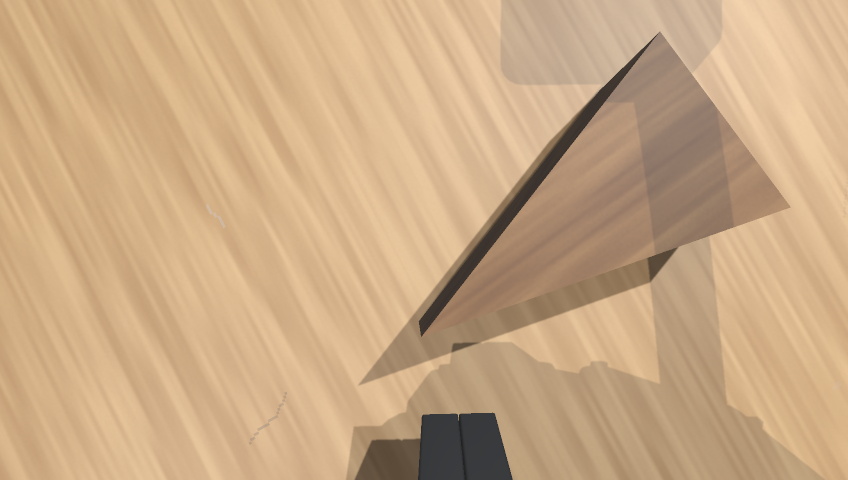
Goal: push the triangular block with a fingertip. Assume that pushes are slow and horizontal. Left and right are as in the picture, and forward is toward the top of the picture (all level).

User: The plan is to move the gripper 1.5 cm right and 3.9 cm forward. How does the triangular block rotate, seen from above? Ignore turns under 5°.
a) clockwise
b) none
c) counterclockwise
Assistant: a
